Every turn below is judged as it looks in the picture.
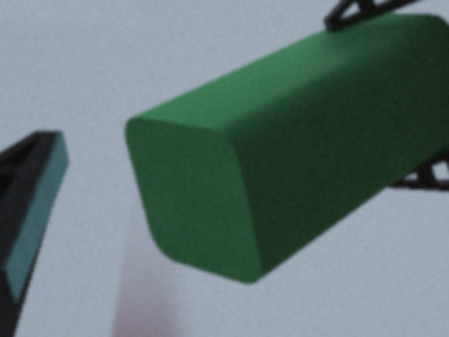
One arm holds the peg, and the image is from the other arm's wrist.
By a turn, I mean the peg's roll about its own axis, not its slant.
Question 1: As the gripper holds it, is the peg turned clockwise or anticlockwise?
clockwise

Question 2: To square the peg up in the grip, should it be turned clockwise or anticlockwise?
anticlockwise
